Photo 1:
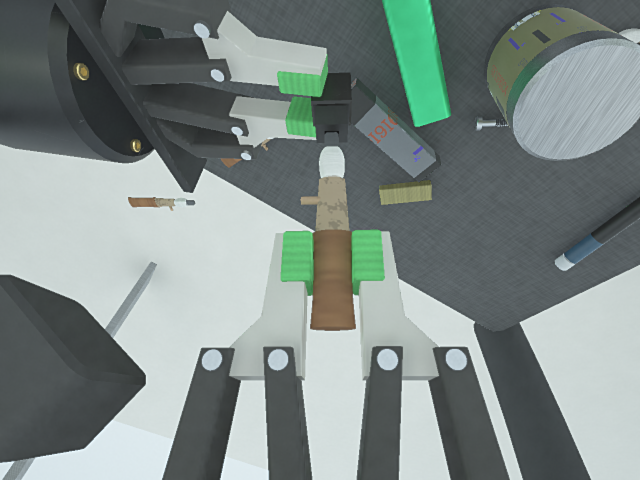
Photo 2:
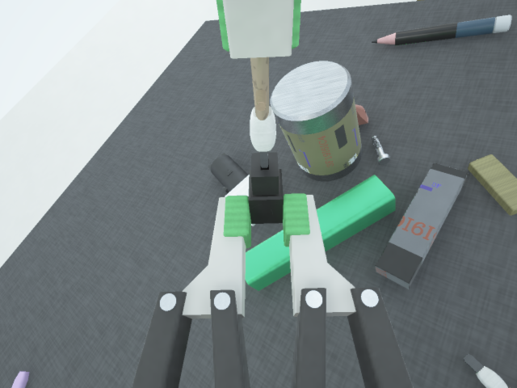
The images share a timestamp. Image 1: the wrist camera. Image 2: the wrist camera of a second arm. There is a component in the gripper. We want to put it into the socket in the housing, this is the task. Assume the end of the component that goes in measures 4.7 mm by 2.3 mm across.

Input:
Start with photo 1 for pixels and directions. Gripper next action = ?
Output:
It's lined up and straight, so push it straight in.
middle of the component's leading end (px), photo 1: x=331, y=134
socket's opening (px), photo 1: x=331, y=133
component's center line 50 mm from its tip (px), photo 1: x=332, y=270
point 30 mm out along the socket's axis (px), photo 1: x=332, y=208
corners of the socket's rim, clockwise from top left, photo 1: x=324, y=131, x=339, y=130, x=339, y=136, x=324, y=136
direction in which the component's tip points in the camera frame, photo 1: [0.00, -0.89, 0.46]
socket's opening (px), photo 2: x=264, y=164
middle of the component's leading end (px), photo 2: x=264, y=163
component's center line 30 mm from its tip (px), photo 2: x=260, y=71
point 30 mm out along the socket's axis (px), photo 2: x=260, y=72
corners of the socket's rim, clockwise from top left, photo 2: x=260, y=158, x=268, y=158, x=268, y=169, x=260, y=170
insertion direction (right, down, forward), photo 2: [0.04, 0.64, 0.77]
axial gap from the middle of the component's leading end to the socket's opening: 0.1 mm
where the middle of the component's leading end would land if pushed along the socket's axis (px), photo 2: x=264, y=164
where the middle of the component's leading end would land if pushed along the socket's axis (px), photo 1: x=331, y=133
